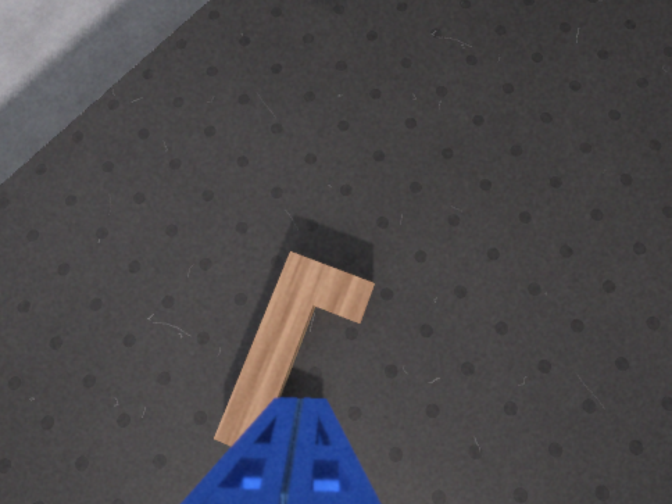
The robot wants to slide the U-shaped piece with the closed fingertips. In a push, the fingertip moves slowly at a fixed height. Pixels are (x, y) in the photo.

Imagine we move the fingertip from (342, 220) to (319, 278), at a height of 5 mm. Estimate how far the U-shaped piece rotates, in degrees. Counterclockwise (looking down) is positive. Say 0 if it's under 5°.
0
